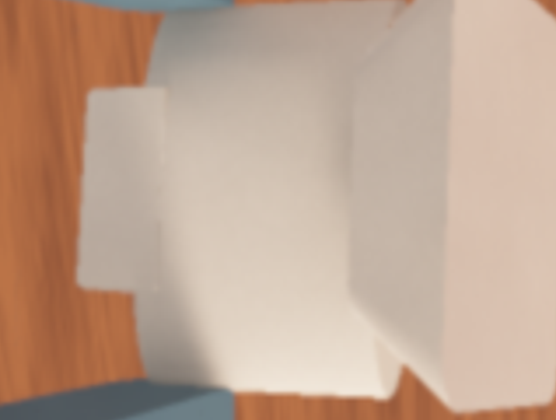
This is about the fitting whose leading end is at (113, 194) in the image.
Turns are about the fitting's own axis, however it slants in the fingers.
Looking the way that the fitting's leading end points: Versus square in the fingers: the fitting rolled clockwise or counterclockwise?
Clockwise
